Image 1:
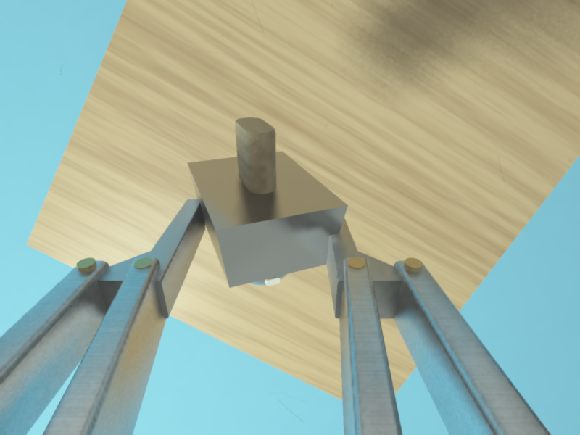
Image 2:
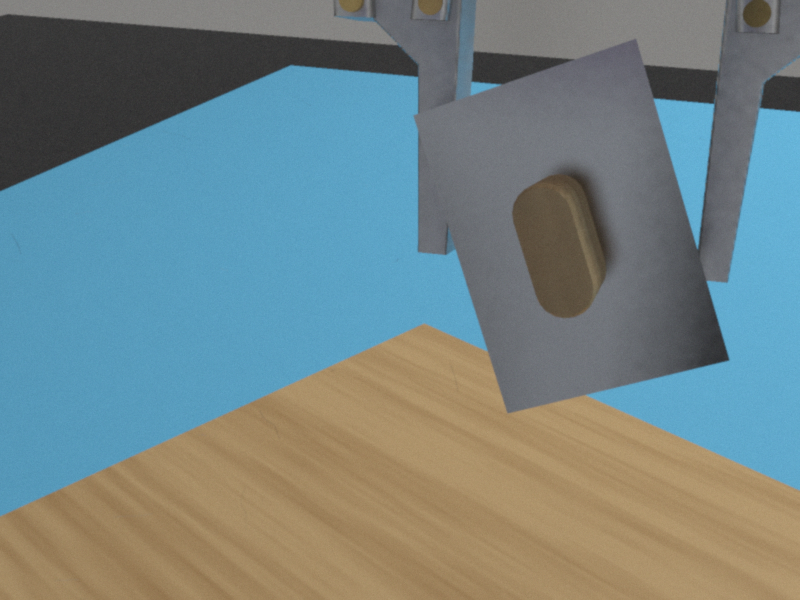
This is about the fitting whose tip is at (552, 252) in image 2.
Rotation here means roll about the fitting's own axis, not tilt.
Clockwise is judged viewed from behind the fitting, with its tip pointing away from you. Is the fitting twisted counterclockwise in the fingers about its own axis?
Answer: No
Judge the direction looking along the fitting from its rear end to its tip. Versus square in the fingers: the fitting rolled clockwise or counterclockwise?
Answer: Clockwise
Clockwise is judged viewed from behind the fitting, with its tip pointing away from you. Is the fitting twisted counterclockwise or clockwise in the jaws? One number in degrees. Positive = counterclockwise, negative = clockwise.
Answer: -22
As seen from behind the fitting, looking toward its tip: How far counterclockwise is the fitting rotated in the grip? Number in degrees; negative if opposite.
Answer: -22
